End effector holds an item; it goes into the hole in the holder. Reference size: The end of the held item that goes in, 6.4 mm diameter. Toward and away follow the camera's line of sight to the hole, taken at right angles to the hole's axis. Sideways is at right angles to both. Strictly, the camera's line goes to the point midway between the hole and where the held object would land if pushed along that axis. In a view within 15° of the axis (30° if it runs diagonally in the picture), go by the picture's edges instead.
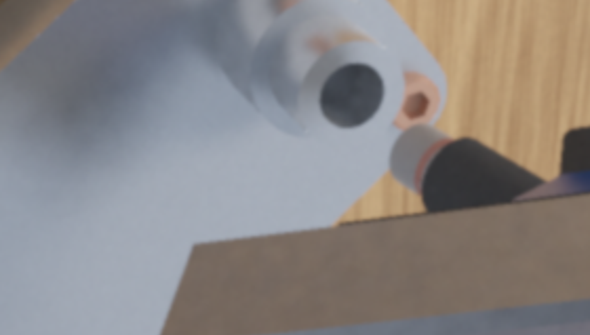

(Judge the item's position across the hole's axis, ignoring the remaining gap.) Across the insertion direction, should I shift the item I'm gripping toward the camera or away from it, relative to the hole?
I should shift it toward the camera.
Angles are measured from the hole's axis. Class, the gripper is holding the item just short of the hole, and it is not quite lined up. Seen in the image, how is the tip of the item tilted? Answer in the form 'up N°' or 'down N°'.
down 8°
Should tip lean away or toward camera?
away
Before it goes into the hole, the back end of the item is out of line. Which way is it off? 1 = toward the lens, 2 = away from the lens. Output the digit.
2
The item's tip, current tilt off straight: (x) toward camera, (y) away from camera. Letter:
x
